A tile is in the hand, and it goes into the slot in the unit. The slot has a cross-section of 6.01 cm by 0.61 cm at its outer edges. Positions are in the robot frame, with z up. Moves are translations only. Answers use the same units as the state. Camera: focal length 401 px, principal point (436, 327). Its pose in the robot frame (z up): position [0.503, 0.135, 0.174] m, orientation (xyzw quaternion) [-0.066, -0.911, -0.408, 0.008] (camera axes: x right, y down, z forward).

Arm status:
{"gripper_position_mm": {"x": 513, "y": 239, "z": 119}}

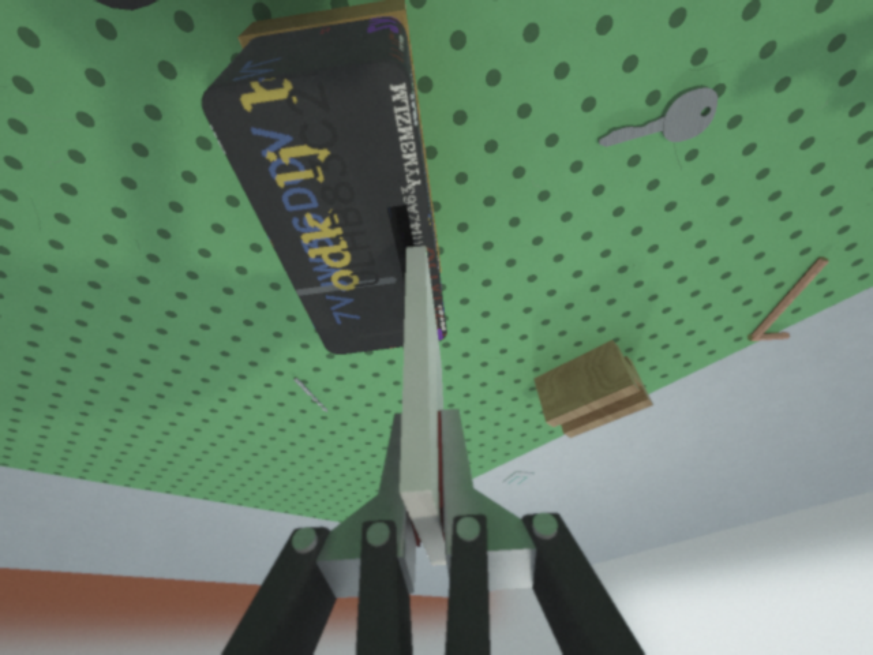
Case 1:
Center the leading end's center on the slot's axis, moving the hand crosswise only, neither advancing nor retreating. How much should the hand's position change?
{"x": 3, "y": -10, "z": 0}
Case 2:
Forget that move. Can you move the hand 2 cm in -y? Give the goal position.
{"x": 513, "y": 219, "z": 119}
